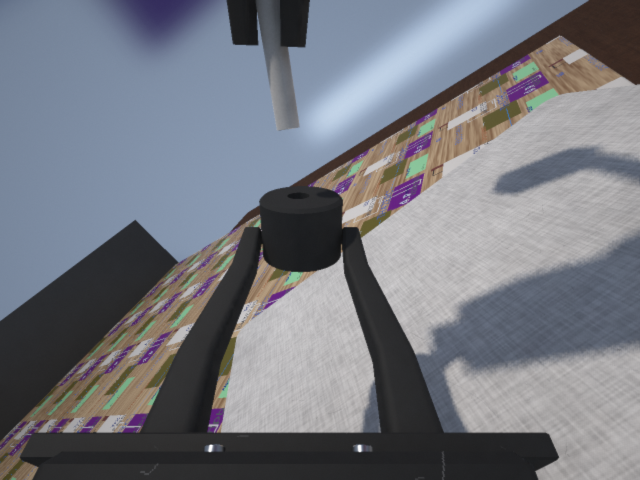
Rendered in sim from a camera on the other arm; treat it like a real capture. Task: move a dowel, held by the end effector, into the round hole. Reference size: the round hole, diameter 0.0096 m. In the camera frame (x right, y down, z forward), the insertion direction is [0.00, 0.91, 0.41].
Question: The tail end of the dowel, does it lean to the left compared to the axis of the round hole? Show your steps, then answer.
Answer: Tip at (288, 129)
30 mm back along its center line: (275, 46)
If it were straight, that would be at (285, 43)
The difference has a component of 10.6 px to the left
At about 2.69 px/mm, that's 10.6 / 2.69 = 3.9 mm
Its tail end leans asin(3.9 / 30) = 7° that way, so its tip points to the right
Final answer: Yes
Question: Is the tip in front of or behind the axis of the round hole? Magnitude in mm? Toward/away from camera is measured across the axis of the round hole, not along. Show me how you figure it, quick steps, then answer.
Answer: Tip at (288, 129), round hole at (298, 195)
Gap along the axis ≈ 27.5 mm
Pushed straight in, it lands at (290, 194)
Its miss has a component of 1.2 px away from the viewer
Scale that way ≈ 0.67 px/mm
Offset = 1.2 / 0.67 = 1.8 mm
Final answer: Behind, 1.8 mm
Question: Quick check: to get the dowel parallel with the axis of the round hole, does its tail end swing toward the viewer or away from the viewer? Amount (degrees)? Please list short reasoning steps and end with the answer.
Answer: If it were straight, the dowel would be seen about 84° from end-on
It's seen about 92° from end-on
Its tail end leans 92 - 84 = 8° away from the viewer, so its tip points toward the viewer
Final answer: Toward, 8°
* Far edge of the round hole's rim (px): (298, 192)
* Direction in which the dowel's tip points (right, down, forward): [0.14, 0.95, 0.29]
